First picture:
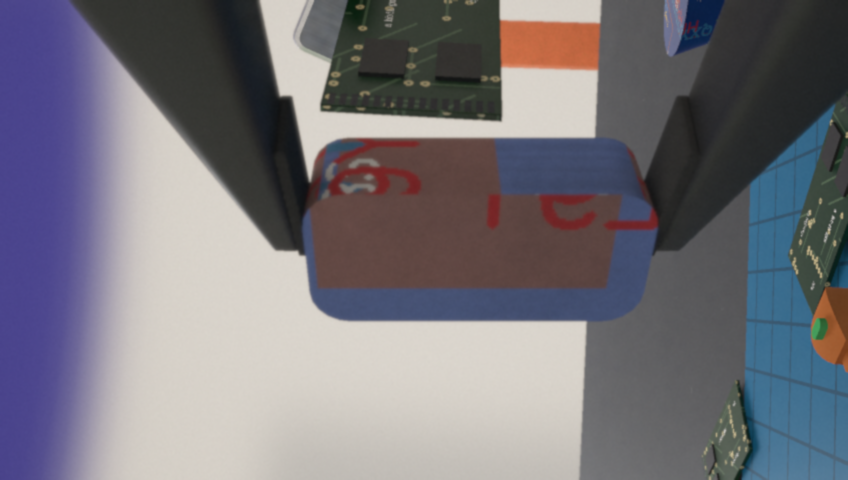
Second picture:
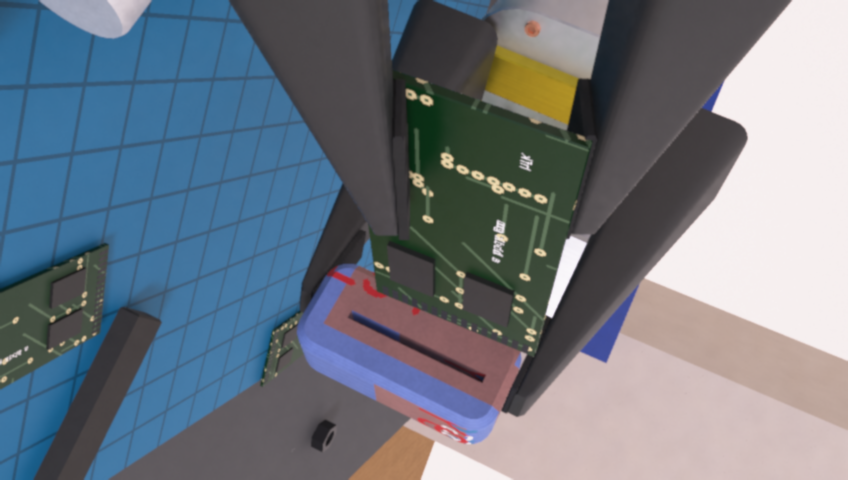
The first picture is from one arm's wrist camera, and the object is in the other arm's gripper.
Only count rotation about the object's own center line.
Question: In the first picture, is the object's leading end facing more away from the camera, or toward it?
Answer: Toward

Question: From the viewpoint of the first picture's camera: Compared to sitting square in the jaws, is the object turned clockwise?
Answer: No
